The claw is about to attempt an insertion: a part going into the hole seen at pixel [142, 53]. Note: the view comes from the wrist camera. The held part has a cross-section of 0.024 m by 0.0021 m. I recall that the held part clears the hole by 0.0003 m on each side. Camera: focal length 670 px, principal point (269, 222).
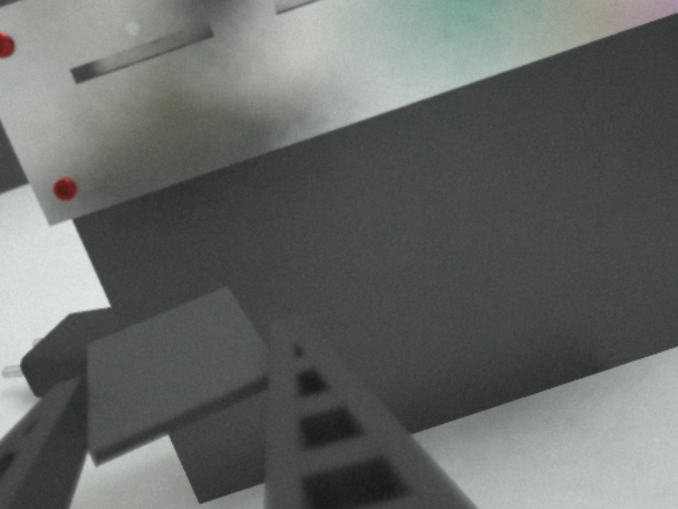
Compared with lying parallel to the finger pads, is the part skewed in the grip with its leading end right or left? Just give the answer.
left
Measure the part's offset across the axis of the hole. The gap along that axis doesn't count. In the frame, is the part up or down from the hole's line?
It's down from the line in the frame.
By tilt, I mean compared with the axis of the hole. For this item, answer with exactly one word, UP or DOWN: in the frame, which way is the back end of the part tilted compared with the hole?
UP
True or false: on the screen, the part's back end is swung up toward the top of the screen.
True
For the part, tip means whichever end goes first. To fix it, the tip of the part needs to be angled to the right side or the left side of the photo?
It needs to be angled to the right side.
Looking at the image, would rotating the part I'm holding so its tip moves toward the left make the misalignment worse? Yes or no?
Yes
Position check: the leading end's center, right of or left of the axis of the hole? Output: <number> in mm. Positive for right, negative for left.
+2.3
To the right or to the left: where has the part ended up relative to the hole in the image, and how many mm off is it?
To the right, 2.3 mm
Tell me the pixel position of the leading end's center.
(160, 319)
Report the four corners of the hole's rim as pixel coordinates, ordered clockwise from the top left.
(69, 69), (209, 20), (214, 36), (76, 84)
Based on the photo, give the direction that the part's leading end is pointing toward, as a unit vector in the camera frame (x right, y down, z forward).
[-0.26, -0.22, 0.94]
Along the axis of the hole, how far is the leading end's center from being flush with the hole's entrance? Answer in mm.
Unclear from nearly end-on: probably 8 to 21 mm. A side view would help.
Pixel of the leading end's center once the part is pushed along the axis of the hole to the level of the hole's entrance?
(167, 280)
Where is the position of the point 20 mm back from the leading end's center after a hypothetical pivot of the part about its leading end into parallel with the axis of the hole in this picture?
(149, 385)
